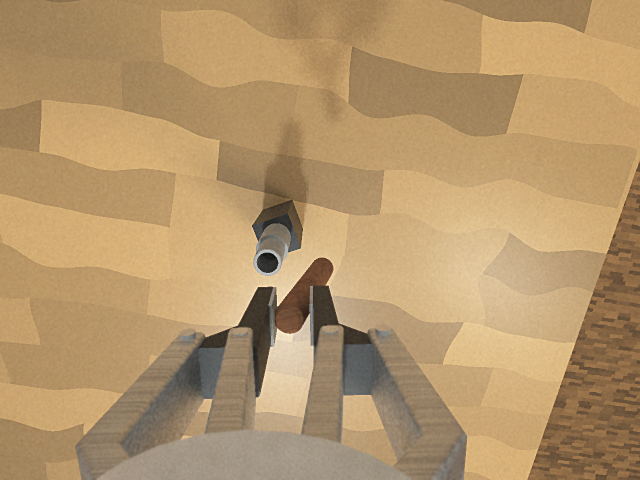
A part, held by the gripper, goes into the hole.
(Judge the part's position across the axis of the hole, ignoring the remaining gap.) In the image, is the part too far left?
No
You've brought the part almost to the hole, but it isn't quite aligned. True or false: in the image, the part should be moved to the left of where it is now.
True
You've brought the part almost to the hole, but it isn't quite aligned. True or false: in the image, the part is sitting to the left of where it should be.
False
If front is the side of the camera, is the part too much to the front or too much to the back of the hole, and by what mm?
Too much to the front, 6.8 mm.
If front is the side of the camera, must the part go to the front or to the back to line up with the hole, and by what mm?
To the back, 6.8 mm.
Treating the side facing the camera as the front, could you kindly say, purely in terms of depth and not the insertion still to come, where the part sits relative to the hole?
In front of it
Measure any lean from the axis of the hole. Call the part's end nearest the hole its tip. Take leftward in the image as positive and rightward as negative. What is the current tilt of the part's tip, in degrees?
-12°
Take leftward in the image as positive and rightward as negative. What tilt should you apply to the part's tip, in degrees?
12°
